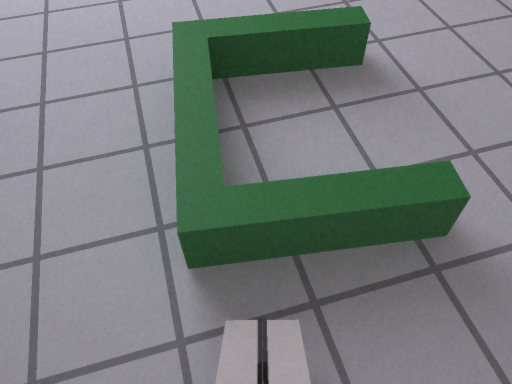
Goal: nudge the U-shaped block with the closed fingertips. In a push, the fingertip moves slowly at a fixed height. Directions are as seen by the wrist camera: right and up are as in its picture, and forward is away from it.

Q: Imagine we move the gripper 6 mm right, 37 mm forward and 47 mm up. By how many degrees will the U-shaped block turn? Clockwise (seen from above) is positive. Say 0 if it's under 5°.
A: 0
